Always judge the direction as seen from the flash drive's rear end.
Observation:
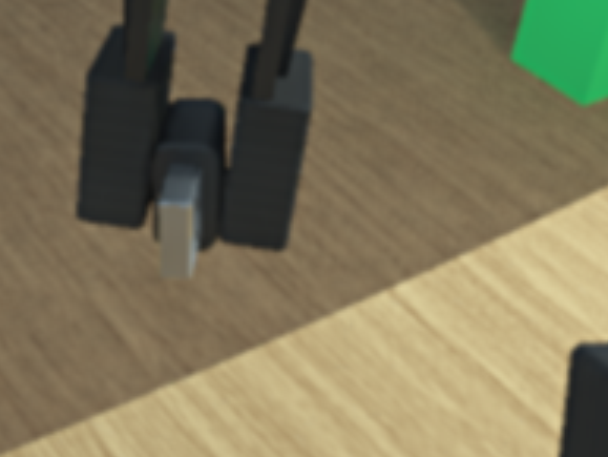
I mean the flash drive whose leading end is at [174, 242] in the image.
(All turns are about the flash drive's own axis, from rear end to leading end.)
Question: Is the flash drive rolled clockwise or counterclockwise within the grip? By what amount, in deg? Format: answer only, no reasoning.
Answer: Clockwise, 6 degrees
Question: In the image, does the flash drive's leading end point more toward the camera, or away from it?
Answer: Toward
